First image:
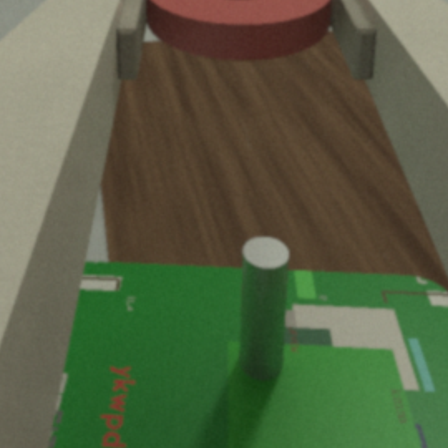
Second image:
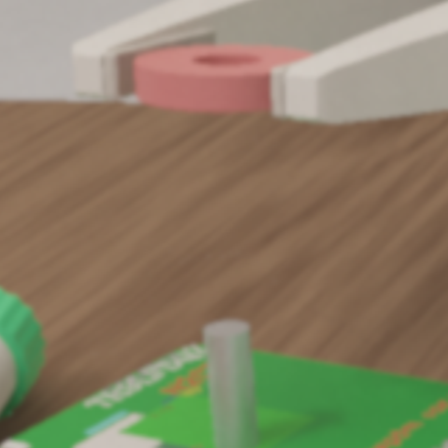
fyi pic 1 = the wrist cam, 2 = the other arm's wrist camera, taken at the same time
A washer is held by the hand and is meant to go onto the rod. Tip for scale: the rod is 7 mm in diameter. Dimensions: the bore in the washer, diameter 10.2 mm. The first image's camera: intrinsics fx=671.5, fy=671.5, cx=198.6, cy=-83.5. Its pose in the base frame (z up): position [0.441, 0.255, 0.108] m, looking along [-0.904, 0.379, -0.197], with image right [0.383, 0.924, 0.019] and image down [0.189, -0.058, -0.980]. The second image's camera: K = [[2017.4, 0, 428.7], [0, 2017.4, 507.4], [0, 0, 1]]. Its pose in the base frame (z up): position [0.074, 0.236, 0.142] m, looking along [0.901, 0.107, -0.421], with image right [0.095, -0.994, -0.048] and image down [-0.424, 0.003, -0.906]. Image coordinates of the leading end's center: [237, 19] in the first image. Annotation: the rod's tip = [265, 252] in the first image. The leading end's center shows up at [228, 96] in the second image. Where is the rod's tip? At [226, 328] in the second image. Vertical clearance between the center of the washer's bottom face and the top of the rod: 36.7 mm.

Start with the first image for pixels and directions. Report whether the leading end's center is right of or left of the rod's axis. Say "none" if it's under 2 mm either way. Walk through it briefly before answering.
Leading end at [237, 19], rod at [265, 252]
Gap along the axis ≈ 36.7 mm
Pushed straight on, it lands at [230, 243]
Its miss has a component of 35.9 px left
Scale that way ≈ 6.53 px/mm
Offset = 35.9 / 6.53 = 5.5 mm
Answer: Left
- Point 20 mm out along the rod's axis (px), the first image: [271, 131]
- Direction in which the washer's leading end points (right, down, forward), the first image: [0.00, 0.96, 0.27]
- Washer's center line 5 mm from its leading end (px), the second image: [226, 61]
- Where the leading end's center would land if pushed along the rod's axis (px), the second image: [249, 336]

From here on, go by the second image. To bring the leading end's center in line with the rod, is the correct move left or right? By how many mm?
Left, 3.5 mm
